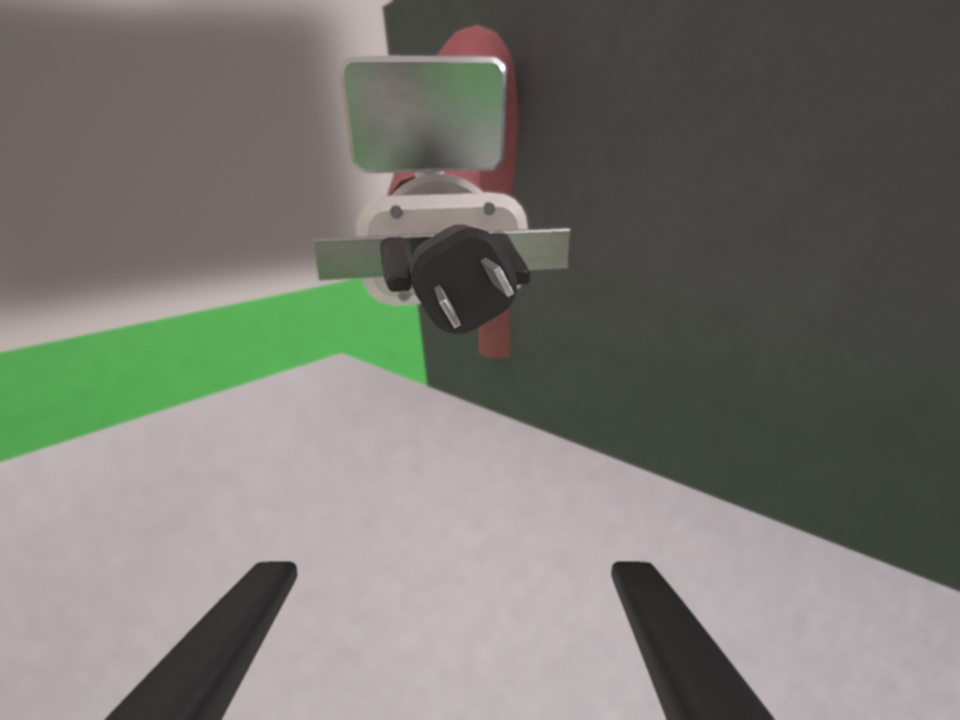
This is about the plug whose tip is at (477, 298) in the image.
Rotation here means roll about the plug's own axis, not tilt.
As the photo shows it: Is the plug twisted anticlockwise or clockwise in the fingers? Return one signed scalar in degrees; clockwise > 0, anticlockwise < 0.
-27
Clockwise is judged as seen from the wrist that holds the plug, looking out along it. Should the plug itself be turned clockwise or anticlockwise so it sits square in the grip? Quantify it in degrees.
27° anticlockwise
